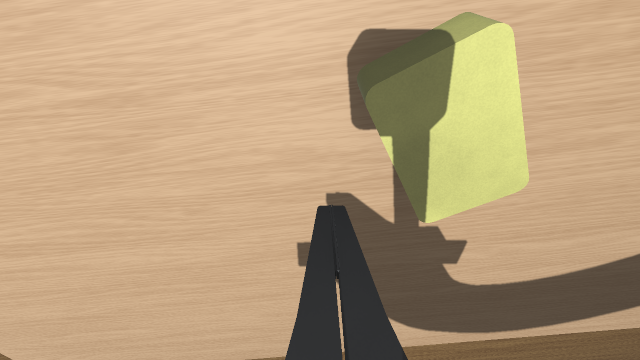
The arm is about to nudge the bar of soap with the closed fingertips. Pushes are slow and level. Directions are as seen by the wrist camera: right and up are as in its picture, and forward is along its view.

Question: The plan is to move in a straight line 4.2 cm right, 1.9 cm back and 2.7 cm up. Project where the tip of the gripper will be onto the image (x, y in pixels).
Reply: [426, 152]

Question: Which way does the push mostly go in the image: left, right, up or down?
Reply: right

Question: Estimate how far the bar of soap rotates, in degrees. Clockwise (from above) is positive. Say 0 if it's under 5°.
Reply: 0

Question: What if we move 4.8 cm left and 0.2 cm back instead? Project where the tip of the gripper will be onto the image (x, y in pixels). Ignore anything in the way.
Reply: [237, 209]

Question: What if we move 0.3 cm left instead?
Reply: [324, 208]

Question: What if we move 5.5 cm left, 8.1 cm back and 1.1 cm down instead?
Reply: [111, 288]
